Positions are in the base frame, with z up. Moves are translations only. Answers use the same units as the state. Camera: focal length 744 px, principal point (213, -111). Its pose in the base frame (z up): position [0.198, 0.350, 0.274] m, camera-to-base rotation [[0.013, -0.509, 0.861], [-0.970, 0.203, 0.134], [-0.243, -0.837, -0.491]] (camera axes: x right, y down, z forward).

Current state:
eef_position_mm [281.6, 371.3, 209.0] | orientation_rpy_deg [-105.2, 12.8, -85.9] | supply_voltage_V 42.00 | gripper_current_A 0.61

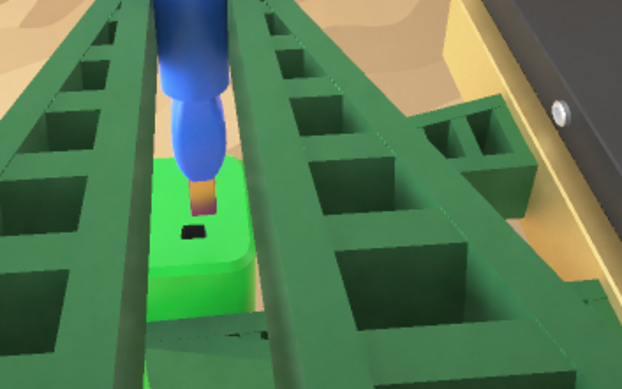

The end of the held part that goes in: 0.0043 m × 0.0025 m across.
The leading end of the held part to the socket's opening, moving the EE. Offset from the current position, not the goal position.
[1.2, 3.6, -6.9]
